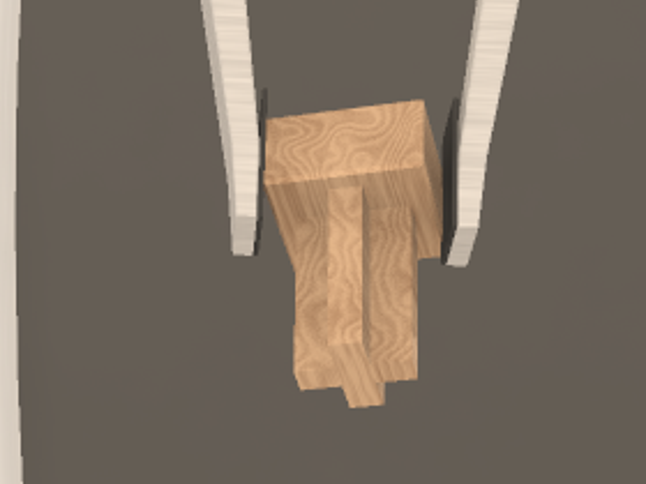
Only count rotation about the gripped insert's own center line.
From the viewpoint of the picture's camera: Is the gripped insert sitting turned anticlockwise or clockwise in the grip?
anticlockwise
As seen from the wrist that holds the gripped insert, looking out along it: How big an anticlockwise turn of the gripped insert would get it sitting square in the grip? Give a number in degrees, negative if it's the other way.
15.8
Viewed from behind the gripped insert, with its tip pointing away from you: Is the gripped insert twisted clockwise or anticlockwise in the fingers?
clockwise
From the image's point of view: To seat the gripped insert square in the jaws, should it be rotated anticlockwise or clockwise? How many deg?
clockwise, 15.8 deg
